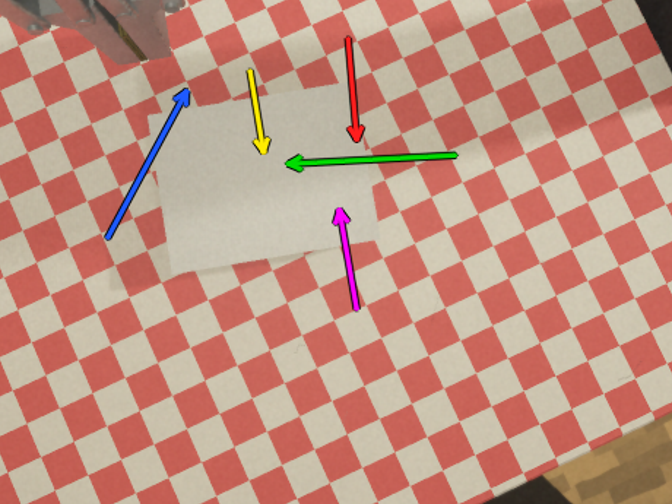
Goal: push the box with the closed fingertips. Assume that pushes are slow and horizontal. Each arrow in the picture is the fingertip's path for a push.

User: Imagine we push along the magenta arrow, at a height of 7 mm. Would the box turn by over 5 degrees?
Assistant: Yes
